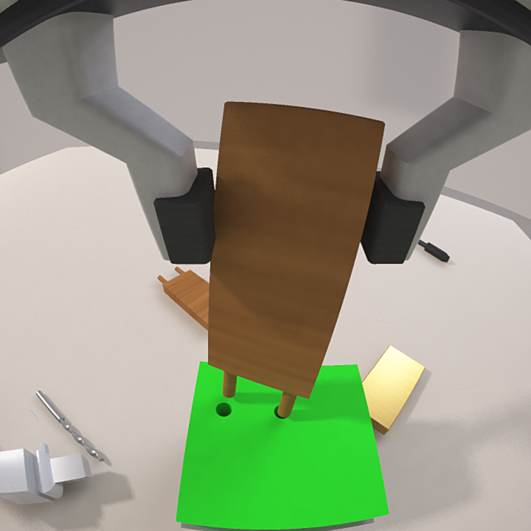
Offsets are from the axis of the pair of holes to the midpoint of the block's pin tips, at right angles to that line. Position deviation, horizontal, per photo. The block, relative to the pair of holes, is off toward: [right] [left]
Right
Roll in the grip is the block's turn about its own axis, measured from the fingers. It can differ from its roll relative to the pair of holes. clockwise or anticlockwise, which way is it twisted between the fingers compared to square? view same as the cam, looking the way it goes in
clockwise
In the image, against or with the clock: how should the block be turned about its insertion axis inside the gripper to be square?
against the clock
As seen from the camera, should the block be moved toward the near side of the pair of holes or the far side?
near
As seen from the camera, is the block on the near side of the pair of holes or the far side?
far
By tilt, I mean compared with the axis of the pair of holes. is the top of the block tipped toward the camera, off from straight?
no
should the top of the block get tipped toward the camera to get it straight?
yes
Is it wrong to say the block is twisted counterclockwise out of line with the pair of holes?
Yes
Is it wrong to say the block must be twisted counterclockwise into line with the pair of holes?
No
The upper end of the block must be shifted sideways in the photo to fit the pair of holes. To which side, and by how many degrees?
Left, 4°
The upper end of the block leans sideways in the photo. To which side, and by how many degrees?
Right, 4°
